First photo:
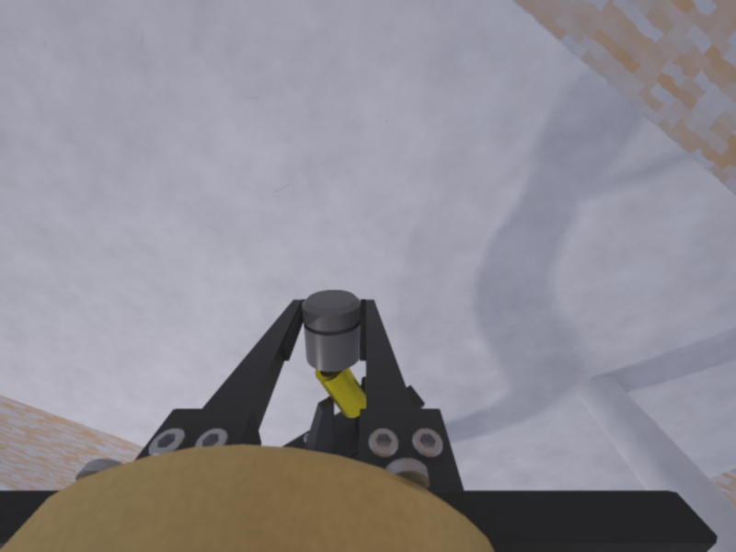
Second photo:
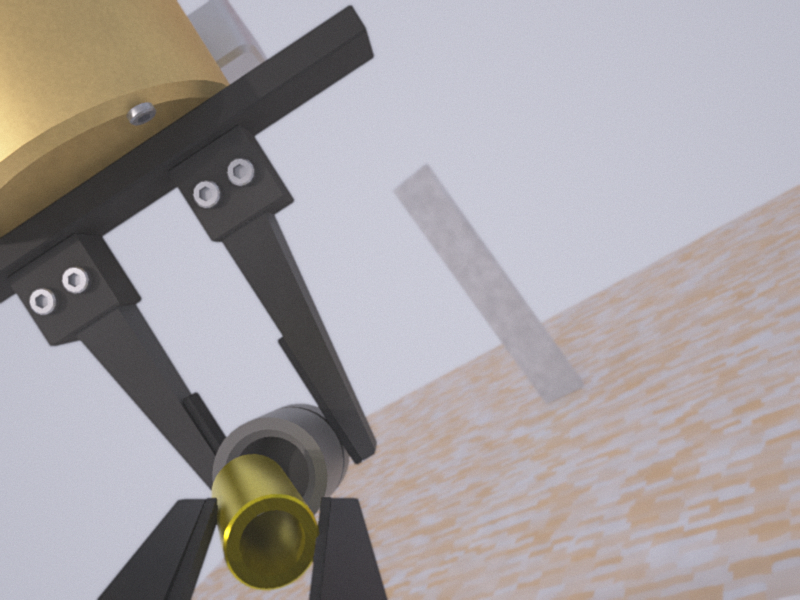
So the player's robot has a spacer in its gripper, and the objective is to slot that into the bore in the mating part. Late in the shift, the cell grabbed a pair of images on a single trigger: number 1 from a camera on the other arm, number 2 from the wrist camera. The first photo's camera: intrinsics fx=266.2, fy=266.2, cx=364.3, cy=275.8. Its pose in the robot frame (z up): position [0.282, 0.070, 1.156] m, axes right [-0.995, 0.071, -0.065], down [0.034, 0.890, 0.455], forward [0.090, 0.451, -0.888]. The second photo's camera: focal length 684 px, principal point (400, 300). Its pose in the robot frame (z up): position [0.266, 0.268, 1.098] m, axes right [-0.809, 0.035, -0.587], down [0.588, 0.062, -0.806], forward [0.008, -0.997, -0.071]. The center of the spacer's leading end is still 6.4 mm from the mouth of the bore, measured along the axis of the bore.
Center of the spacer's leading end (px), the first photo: (329, 367)
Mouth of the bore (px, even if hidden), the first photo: (333, 354)
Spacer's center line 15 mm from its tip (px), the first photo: (344, 388)
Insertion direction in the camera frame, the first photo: [0.00, -0.95, -0.31]
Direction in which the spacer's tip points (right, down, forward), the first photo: [-0.35, -0.79, -0.51]
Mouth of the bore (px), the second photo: (269, 476)
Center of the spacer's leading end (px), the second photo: (250, 492)
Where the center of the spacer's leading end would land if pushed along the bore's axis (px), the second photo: (261, 483)
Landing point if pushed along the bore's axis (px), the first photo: (329, 353)
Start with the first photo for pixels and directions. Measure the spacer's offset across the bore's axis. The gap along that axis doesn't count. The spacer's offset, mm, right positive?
-2 mm
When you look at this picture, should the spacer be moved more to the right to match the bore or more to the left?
right
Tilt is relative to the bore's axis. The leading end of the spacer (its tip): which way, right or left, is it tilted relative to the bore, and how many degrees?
Left, 22°
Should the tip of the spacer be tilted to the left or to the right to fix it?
The tip should be tilted to the right.
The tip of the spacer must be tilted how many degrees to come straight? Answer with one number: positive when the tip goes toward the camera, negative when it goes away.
-12°
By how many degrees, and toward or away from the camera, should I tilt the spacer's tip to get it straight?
12 degrees, away from the camera.
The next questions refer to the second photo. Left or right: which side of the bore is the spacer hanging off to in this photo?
left
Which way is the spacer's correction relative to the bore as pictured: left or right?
Right
